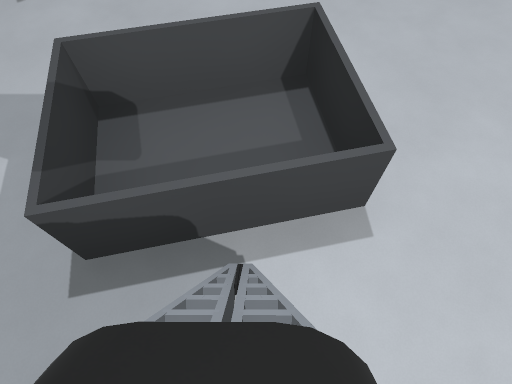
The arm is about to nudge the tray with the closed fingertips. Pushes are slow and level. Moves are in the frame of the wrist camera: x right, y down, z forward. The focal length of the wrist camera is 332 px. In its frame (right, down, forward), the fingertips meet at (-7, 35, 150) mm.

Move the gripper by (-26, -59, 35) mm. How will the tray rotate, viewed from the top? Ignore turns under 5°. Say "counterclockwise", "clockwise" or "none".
clockwise

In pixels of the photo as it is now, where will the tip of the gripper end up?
(197, 147)
